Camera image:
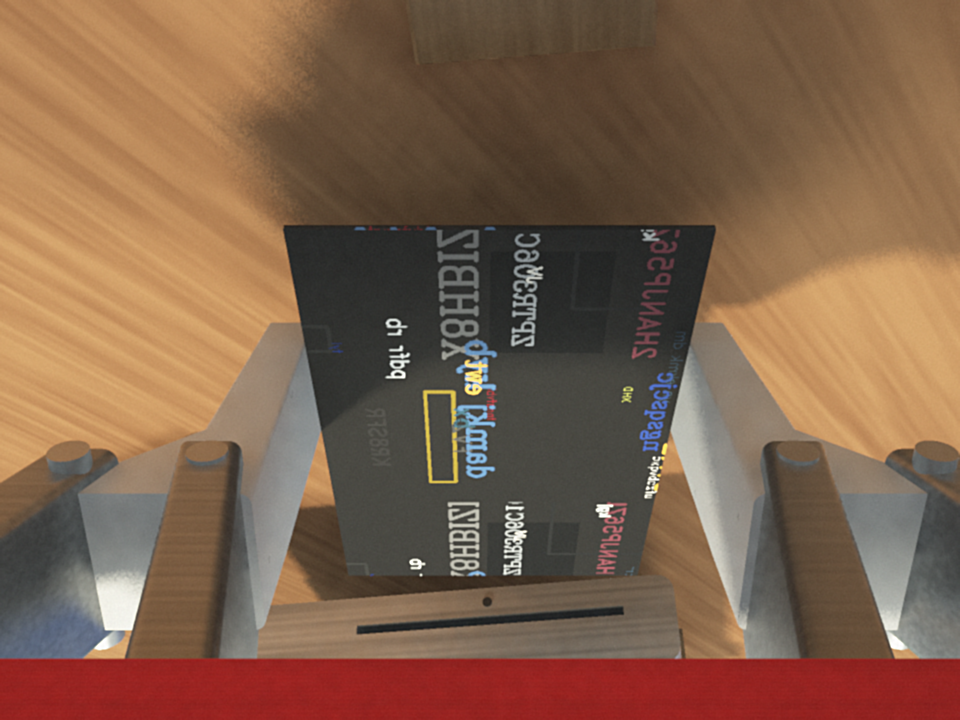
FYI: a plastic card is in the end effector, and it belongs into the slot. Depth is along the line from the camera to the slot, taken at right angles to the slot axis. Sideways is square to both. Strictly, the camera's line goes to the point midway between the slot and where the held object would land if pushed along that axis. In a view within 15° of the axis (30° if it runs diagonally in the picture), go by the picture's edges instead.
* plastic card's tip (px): [493, 574]
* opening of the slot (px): [487, 620]
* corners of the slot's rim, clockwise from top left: [358, 625], [621, 605], [621, 614], [358, 634]
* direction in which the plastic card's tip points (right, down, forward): [0.00, 0.66, 0.75]
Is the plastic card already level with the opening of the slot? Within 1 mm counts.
no
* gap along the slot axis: 20.2 mm
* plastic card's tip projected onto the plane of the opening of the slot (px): [509, 613]
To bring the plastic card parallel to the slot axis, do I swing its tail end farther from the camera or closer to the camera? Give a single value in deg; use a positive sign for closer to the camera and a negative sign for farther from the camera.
2
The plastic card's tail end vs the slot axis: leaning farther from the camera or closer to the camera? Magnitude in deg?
farther, 2°
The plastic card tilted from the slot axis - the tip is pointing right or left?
left
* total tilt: 12°
